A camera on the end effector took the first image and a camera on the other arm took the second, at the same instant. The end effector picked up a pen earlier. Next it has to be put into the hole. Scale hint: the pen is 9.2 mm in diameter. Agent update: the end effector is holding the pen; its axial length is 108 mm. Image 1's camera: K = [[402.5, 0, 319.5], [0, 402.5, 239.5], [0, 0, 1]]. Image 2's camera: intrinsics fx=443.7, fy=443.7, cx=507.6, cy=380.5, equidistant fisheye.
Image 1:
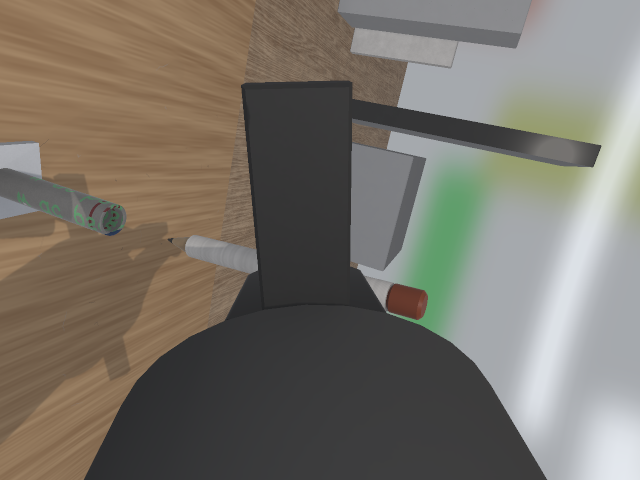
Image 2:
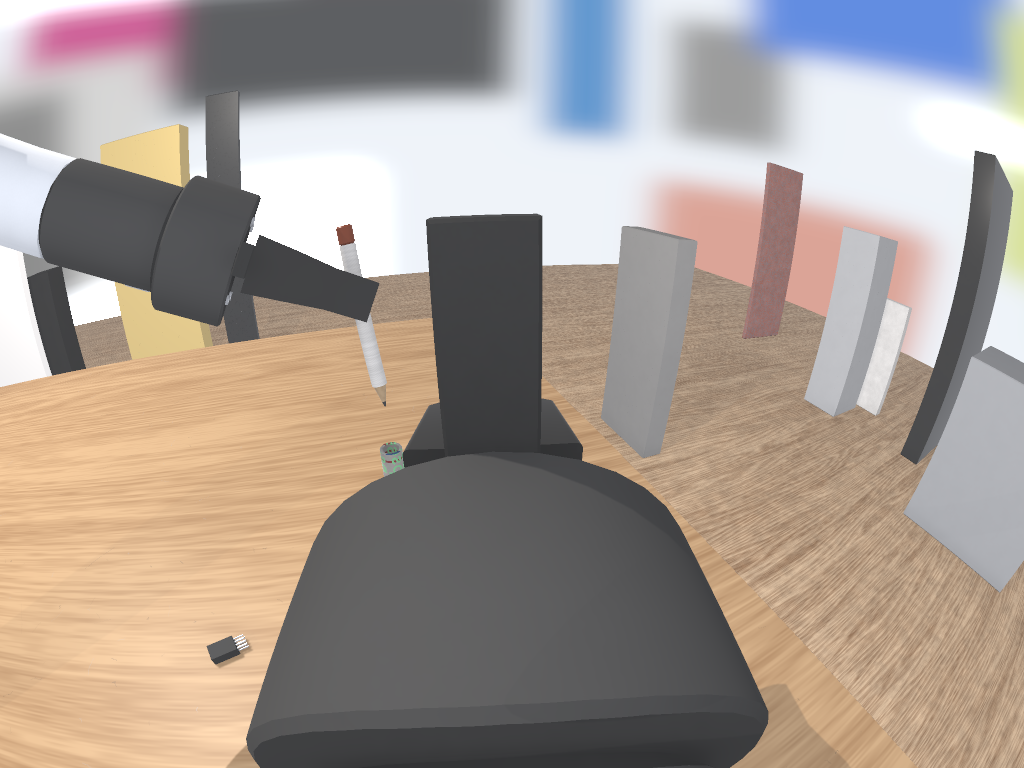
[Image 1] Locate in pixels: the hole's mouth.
(114, 220)

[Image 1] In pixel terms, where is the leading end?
(168, 239)

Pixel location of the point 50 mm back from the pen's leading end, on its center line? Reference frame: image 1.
(265, 264)

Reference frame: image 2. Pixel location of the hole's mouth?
(390, 447)

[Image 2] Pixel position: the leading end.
(385, 406)

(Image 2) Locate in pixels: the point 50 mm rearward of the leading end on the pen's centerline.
(365, 326)

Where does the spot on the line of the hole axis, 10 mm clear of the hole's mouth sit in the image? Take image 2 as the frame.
(389, 434)

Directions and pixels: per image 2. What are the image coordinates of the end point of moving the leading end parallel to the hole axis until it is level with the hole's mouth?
(390, 448)

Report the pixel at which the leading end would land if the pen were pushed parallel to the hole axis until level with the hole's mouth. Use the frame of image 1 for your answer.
(113, 220)

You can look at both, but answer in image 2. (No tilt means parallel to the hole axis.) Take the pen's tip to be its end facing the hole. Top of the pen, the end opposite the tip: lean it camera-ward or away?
Camera-ward

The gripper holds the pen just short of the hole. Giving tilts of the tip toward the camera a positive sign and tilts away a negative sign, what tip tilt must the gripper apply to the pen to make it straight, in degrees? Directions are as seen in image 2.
-7°

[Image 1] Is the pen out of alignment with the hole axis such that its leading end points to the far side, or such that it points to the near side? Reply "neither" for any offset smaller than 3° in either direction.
Far side

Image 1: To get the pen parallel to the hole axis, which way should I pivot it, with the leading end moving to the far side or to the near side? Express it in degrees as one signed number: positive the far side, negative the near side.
-10
